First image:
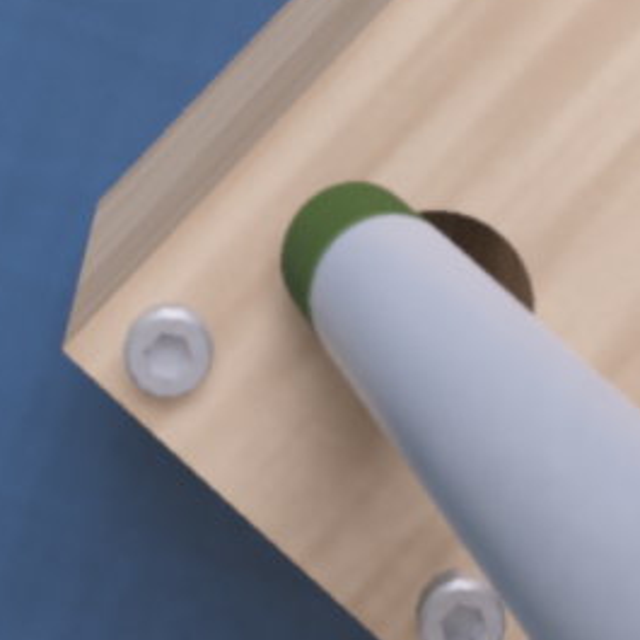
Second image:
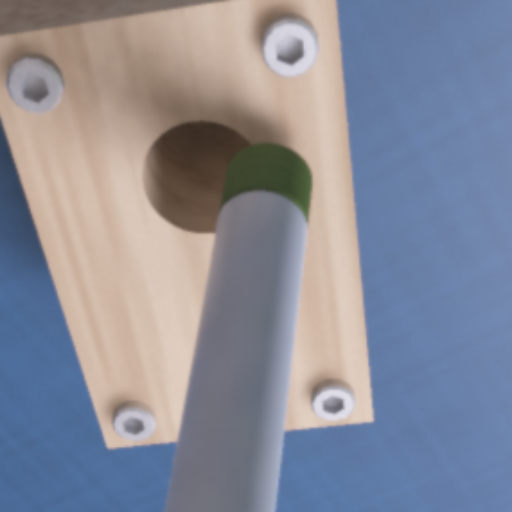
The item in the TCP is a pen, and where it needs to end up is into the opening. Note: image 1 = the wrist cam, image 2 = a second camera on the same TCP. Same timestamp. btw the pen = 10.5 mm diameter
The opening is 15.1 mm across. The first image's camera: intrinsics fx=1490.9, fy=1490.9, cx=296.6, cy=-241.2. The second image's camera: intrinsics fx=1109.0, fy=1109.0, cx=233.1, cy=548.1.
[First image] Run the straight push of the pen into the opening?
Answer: No. Tilt the pen's rear end 11 degrees left, pivoting on its leading end. Move the pen 4.6 mm right and 7.2 mm farther from the camera. Then slide it straight in.
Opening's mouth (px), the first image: [433, 311]
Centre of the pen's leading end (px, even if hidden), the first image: [348, 250]
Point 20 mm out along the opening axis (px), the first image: [482, 440]
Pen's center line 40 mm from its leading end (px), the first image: [586, 517]
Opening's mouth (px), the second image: [202, 179]
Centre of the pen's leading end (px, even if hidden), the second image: [270, 175]
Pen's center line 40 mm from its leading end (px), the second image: [231, 430]
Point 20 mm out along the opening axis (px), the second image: [193, 269]
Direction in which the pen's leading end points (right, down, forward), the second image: [0.11, -0.83, 0.55]
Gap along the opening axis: 2.3 mm
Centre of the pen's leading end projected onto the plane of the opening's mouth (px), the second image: [270, 165]
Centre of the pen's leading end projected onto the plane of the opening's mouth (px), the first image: [345, 239]
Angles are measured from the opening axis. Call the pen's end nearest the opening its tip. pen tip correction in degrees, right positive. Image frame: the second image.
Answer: -4
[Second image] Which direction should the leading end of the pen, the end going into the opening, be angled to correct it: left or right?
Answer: left
